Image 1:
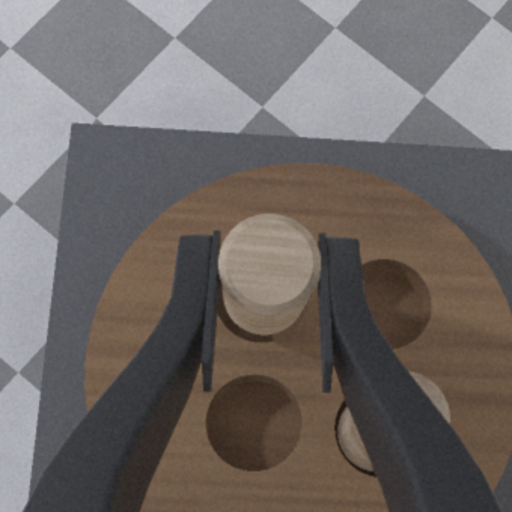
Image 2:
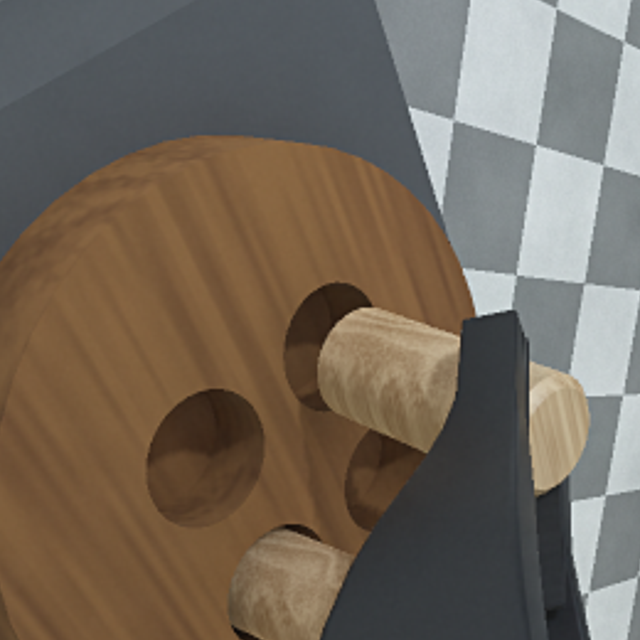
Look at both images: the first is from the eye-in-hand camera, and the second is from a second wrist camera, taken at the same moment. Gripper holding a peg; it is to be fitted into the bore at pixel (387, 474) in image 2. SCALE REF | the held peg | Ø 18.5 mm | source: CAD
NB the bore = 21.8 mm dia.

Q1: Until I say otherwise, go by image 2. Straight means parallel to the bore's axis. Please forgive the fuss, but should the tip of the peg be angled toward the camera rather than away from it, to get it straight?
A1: Yes
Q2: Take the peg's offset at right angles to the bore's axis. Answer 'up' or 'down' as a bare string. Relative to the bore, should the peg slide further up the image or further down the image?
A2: down
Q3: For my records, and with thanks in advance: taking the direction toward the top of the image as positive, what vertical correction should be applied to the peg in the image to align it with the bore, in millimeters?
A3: -17.5 mm
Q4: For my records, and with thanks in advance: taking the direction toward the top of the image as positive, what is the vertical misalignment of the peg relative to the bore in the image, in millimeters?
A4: +17.5 mm
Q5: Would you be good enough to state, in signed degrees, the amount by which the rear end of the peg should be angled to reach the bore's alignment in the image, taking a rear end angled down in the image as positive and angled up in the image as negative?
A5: -5°
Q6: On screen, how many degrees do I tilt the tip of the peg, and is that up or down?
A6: 5°, down
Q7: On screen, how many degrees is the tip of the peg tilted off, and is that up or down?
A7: 5°, up
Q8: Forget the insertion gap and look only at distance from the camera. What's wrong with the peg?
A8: Too close to the camera.
